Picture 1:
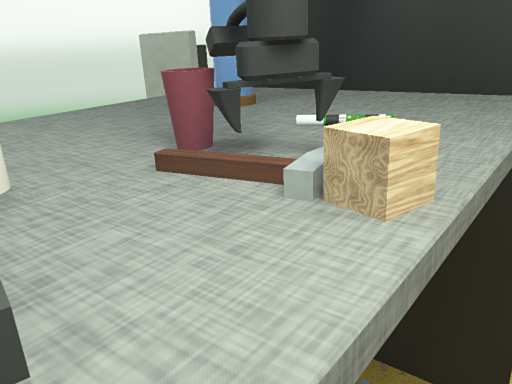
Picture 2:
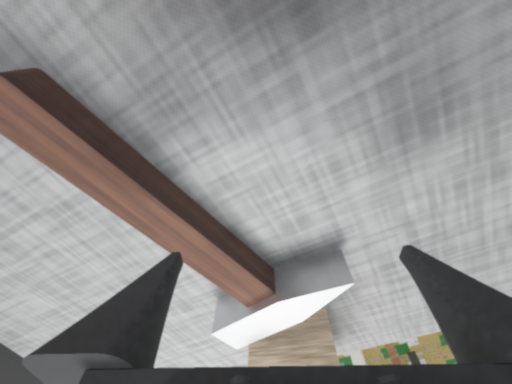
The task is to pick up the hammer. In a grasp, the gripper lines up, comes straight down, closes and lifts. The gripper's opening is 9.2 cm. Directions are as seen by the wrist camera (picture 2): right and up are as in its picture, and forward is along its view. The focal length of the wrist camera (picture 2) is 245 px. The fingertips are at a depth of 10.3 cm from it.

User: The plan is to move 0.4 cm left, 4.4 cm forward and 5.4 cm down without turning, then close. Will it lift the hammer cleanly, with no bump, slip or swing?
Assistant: No.
